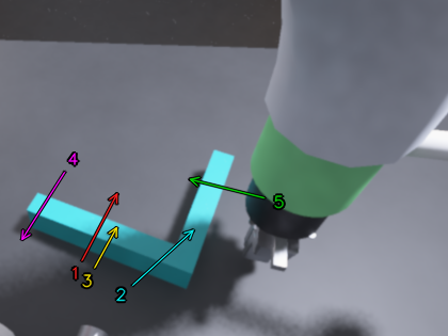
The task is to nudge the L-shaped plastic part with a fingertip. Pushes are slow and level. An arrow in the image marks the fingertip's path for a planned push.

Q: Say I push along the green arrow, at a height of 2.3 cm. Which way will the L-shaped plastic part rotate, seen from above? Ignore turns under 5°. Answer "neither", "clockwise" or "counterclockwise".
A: counterclockwise
